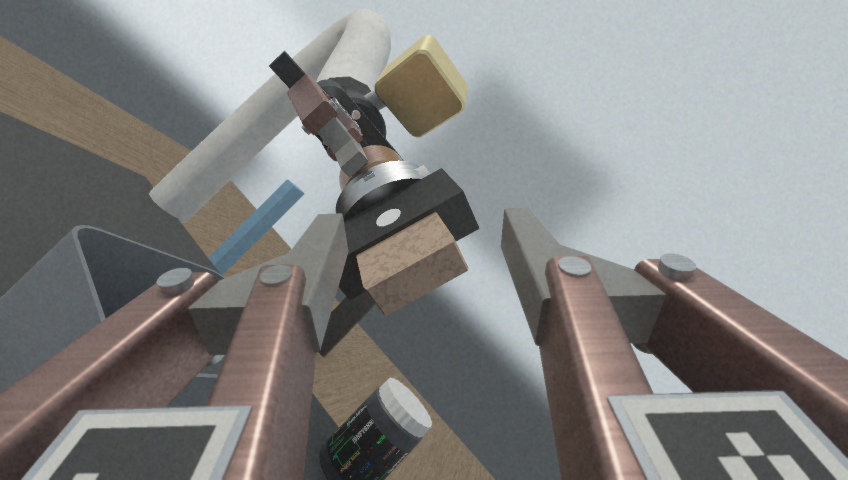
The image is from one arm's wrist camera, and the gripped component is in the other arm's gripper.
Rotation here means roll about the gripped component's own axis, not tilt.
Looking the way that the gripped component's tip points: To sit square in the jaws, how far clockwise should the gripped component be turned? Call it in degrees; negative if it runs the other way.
+13
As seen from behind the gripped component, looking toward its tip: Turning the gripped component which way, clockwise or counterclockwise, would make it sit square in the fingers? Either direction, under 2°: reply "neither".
clockwise
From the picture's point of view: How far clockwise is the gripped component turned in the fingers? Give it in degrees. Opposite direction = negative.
+13
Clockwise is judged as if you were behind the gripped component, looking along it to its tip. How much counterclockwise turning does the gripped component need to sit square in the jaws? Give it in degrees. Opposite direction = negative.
-13
